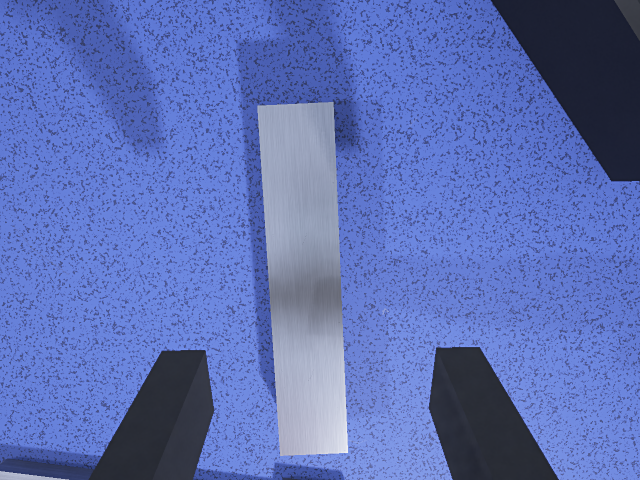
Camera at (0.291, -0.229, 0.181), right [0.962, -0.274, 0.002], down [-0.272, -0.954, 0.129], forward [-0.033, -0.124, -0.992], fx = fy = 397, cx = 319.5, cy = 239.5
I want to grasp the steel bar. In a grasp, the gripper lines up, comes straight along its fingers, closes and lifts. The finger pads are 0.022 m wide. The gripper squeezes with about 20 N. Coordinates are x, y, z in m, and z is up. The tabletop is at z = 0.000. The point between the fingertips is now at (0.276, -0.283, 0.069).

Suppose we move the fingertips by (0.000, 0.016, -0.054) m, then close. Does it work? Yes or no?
Yes

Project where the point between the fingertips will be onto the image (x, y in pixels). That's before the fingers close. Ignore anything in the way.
(311, 283)
